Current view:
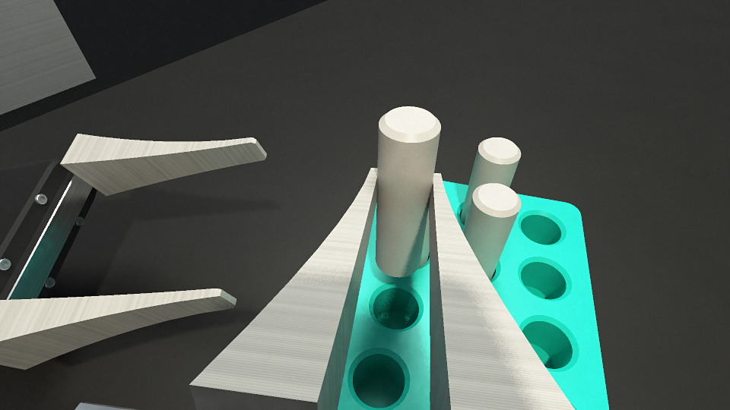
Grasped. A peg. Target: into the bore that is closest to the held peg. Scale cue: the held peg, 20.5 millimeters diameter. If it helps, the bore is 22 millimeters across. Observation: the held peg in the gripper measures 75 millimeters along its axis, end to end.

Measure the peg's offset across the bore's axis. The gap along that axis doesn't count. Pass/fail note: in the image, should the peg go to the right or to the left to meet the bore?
To the right
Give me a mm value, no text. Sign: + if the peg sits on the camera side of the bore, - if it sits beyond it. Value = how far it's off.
-11
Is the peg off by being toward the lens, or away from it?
Away from the lens, 11 mm.
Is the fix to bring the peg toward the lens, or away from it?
Toward the lens, 11 mm.
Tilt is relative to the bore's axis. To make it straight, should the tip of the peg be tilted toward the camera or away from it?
The tip should be tilted 3° away from the camera.
